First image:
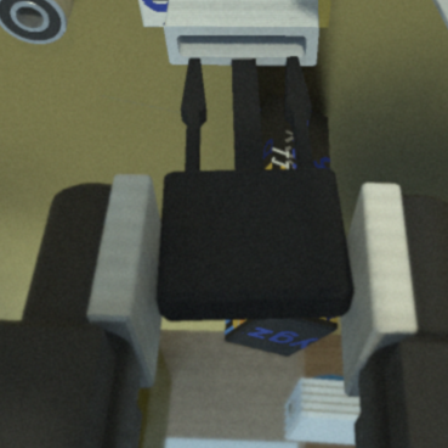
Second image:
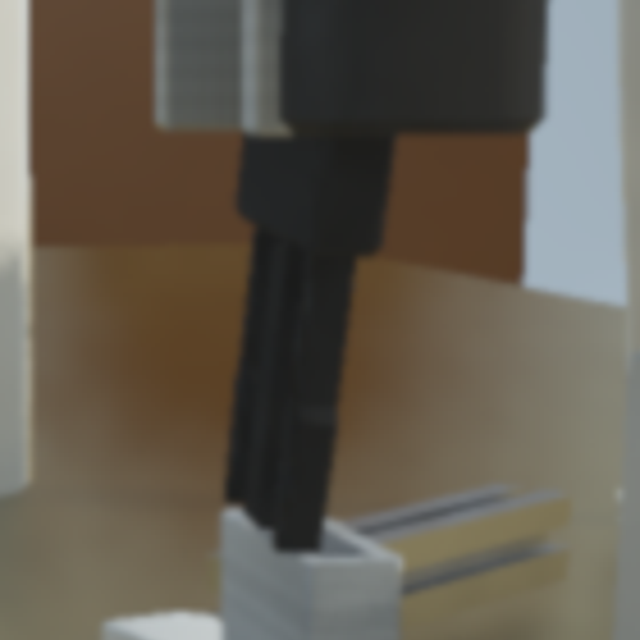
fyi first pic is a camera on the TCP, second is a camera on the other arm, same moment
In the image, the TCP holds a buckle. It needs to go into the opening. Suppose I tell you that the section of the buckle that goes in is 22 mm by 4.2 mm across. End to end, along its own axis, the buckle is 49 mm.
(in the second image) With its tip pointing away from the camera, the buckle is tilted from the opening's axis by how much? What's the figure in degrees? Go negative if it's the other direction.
+3
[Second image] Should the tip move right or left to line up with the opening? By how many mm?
3.6 mm right
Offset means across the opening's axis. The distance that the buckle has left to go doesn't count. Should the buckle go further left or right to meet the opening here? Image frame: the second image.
right
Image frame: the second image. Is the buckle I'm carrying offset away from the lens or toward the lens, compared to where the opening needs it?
It's offset toward the lens.
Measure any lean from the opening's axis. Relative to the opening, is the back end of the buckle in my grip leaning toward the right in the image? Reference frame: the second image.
Yes
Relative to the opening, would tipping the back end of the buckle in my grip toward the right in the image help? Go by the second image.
No
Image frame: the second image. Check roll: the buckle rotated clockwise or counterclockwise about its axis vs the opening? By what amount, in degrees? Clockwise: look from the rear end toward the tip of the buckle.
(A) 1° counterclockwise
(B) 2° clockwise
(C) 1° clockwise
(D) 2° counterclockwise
B
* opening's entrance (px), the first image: (241, 46)
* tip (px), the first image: (243, 66)
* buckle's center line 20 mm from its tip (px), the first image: (247, 147)
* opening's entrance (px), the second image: (307, 533)
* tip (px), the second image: (269, 525)
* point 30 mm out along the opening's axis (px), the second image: (313, 213)
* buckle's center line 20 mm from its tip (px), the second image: (294, 315)
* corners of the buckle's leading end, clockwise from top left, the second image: (222, 498), (263, 500), (321, 554), (276, 552)
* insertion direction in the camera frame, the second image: [0.00, 0.97, 0.24]
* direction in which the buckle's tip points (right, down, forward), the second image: [-0.09, 0.95, 0.29]
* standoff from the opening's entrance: 1.0 mm
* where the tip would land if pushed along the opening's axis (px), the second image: (269, 536)
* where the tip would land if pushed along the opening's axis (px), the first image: (243, 62)
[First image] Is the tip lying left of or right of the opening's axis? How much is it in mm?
0.6 mm right
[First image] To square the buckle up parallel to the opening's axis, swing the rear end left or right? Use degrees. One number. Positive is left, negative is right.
+4
